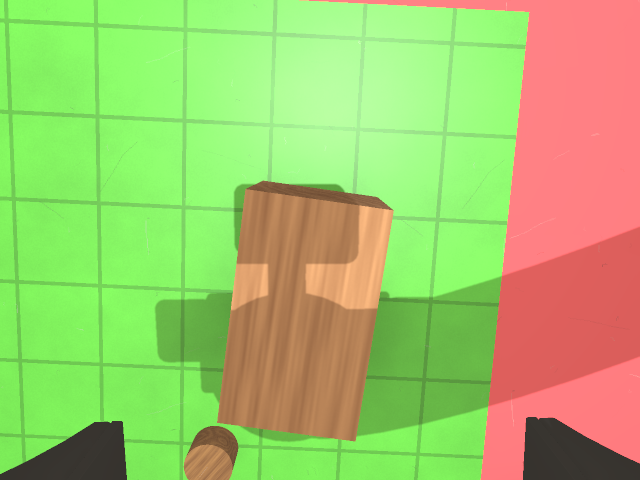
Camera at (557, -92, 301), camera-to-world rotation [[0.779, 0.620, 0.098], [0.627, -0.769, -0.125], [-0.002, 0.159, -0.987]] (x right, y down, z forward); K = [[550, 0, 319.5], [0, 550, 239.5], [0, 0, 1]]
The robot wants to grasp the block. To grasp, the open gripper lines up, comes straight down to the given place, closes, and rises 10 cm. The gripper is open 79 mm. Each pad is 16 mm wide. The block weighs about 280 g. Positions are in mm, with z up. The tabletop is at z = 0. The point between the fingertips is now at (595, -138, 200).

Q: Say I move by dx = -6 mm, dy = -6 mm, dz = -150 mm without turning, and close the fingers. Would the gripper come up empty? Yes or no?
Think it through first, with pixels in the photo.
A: Open fingertips: (220, 284) and (389, 283)
Their height above the table: 50 mm
Way in: clear.
The fingers overlap it by 19 mm from their tips.
Width at the pads: 65 mm
Once gripped, the pads press on it about 10° from head-on.
Weight: about 280 g
Center of mass: (304, 298), 12 mm horizontally from the middle of where it's gripped
The pads can hold that.
Answer: No

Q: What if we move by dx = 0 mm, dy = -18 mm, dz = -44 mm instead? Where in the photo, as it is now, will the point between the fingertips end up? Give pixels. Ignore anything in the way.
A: (284, 416)

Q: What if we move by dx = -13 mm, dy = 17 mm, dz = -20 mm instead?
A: (324, 321)
